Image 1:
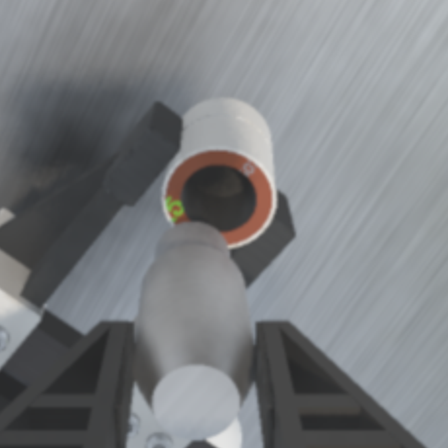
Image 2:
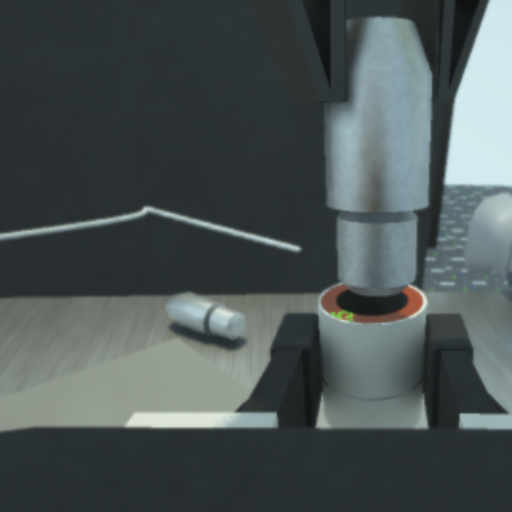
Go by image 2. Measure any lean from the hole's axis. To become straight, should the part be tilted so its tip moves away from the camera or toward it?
It should be tilted so its tip moves away from the camera.
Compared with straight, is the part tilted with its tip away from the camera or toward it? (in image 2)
It's tilted with its tip toward the camera.
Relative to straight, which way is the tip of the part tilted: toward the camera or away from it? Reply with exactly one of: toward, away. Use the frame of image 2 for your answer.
toward
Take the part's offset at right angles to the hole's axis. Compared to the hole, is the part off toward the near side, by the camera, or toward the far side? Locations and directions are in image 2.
Toward the near side, 8 mm.
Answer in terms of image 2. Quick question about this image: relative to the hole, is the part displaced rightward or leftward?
It's displaced rightward.
